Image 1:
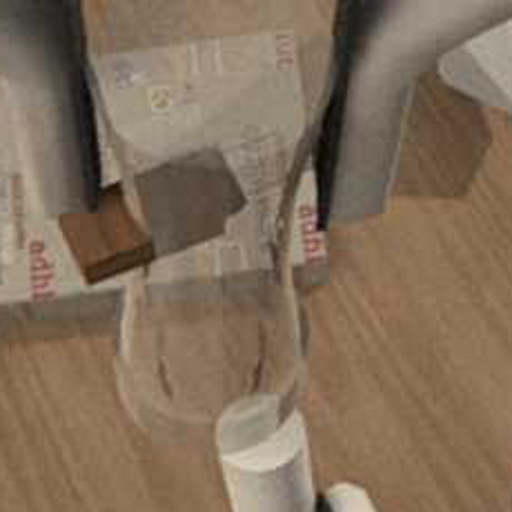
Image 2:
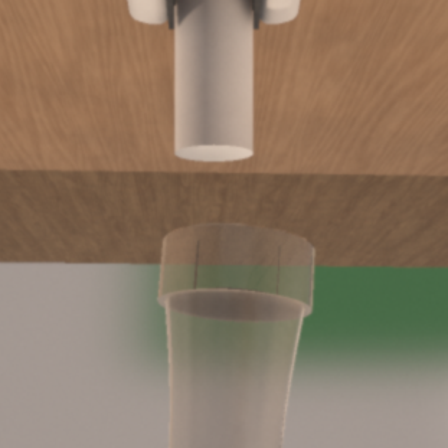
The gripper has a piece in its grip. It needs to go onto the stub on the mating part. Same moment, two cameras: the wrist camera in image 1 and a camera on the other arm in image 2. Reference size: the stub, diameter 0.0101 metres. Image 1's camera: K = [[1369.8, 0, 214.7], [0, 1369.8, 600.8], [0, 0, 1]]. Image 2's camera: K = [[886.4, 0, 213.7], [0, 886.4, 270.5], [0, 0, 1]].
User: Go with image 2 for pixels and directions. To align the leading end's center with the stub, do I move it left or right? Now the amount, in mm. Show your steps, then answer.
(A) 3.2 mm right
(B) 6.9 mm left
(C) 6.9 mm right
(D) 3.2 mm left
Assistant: Leading end at (238, 245), stub at (213, 153)
Gap along the axis ≈ 11.6 mm
Pushed straight on, it lands at (238, 157)
Its miss has a component of 24.6 px right
Scale that way ≈ 7.7 px/mm
Offset = 24.6 / 7.7 = 3.2 mm
So: D

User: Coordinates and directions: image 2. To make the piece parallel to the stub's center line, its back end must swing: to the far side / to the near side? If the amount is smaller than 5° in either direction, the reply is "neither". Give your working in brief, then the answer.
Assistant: If it were straight, the piece would be seen about 84° from end-on
It's seen about 74° from end-on
Its back end leans 84 - 74 = 10° to the near side, so its leading end points to the far side
So: far side

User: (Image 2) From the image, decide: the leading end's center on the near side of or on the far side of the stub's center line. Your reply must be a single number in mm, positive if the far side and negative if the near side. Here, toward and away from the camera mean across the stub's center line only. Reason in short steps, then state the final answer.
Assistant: Image 2: leading end at (238, 245), stub at (213, 153)
Image 1: leading end at (210, 370), stub at (259, 432)
Let g be the gap along the axis, d the offset away from image 2's camera, and s the offset to the right in image 2
s ≈ 3.2 mm
In image 2 it looks 11.9 mm out along the axis: 0.98 g + 0.2 d = 11.9
In image 1 it looks 7.4 mm out along the axis: 0.52 g + 0.82 d - 0.25 s = 7.4
Solving: g = 11.6 mm, d = 2.6 mm
So: +2.6

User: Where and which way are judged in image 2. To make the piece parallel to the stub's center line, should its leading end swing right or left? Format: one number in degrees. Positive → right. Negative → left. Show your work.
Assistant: Leading end at (238, 245)
20 mm back along its center line: (228, 399)
If it were straight, that would be at (239, 399)
The difference has a component of 10.6 px left
At about 7.89 px/mm, that's 10.6 / 7.89 = 1.3 mm
Its back end leans asin(1.3 / 20) = 4° that way, so its leading end points right
So: -4
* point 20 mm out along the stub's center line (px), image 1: (238, 328)
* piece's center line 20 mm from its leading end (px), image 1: (210, 271)
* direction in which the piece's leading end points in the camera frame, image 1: [0.00, 0.29, 0.96]
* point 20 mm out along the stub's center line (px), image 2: (213, 309)
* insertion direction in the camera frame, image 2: [0.00, -1.00, 0.07]
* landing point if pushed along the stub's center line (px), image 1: (224, 427)
